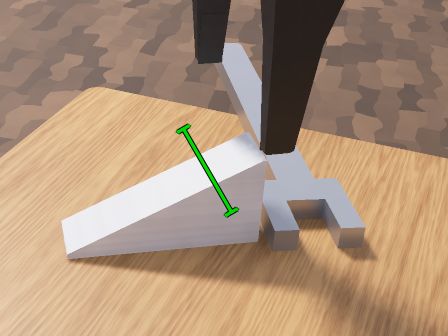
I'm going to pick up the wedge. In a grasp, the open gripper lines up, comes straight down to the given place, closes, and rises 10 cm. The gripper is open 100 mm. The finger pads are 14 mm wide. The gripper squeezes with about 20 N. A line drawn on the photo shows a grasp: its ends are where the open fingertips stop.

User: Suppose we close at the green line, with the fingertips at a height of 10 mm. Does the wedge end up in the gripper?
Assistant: No.
